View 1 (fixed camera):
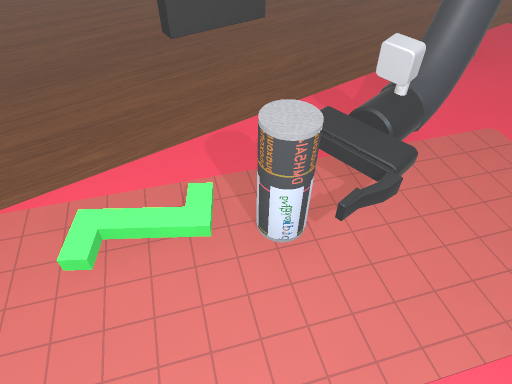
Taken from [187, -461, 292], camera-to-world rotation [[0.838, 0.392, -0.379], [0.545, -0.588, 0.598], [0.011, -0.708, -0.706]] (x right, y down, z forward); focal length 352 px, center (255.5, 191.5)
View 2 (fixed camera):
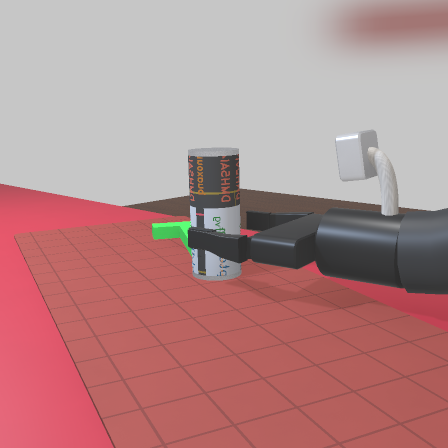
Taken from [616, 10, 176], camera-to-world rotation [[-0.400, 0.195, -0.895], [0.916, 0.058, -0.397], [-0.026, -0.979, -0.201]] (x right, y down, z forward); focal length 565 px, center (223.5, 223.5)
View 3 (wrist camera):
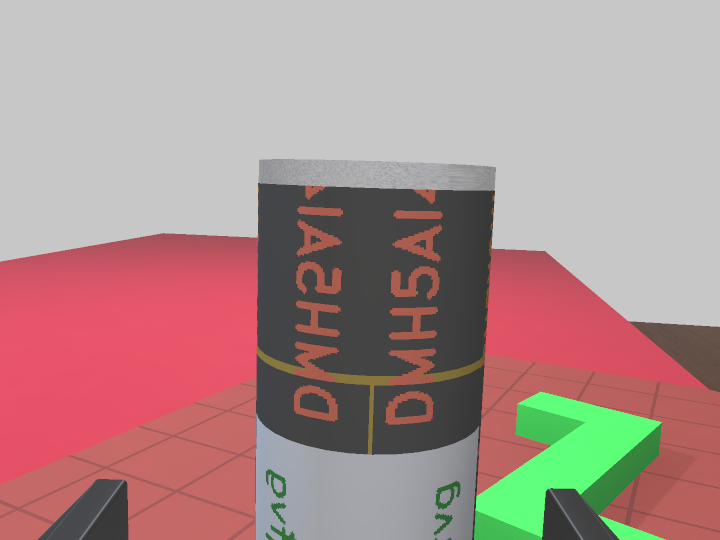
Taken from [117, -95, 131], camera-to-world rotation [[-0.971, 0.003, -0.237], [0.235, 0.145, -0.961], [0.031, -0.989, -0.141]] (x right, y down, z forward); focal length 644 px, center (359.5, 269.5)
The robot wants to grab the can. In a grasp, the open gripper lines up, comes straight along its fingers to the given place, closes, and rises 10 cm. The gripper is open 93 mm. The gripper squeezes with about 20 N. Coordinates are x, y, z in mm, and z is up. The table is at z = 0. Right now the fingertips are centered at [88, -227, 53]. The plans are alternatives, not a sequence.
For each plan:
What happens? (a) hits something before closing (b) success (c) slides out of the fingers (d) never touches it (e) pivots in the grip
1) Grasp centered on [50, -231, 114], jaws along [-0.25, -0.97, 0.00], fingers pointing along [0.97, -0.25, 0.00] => d
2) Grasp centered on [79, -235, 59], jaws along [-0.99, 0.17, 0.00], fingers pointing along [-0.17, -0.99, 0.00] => b
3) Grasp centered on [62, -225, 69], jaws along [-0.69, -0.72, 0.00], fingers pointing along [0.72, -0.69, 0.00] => c
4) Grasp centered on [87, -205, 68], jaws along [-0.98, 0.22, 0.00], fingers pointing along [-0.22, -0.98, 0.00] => d
